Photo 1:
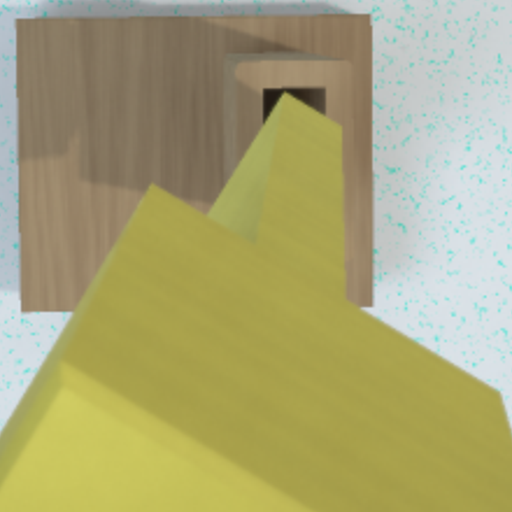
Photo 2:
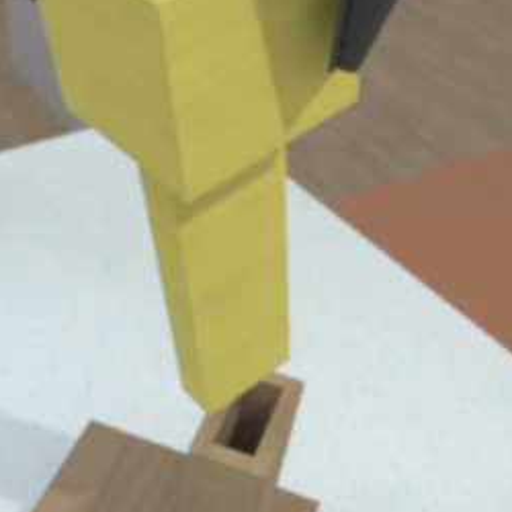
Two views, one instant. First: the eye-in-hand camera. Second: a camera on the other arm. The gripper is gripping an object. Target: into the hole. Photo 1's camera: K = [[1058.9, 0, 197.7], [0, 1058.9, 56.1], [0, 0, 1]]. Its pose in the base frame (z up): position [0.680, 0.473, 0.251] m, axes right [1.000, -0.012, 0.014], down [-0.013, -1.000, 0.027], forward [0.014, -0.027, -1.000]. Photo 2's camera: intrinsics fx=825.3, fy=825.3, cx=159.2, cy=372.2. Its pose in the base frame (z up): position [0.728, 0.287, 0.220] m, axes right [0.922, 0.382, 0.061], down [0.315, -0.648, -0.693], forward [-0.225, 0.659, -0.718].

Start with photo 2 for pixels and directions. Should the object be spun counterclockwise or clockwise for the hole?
Counterclockwise

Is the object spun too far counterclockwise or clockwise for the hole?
Clockwise

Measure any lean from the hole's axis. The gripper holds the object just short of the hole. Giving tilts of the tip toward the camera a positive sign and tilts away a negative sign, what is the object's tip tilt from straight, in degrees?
-9°

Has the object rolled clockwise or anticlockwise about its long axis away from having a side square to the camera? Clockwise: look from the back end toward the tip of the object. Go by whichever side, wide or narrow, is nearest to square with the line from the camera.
Anticlockwise

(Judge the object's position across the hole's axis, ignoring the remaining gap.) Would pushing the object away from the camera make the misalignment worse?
Yes

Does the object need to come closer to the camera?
Yes.

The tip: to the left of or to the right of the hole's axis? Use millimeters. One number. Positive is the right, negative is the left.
-5.7

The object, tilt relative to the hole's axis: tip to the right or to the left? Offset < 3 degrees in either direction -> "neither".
Right
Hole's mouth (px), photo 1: (295, 161)
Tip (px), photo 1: (271, 173)
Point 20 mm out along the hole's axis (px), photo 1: (306, 175)
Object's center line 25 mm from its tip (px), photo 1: (263, 222)
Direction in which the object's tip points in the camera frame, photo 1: [0.12, -0.21, 0.97]
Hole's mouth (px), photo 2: (249, 414)
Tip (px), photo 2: (236, 374)
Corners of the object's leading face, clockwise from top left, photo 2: (182, 389), (261, 335), (290, 359), (209, 416)
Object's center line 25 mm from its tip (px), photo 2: (229, 315)
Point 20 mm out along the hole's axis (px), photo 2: (259, 365)
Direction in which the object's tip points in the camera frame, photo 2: [0.14, 0.60, 0.79]
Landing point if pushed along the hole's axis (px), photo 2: (230, 408)
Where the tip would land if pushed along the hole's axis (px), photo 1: (265, 163)
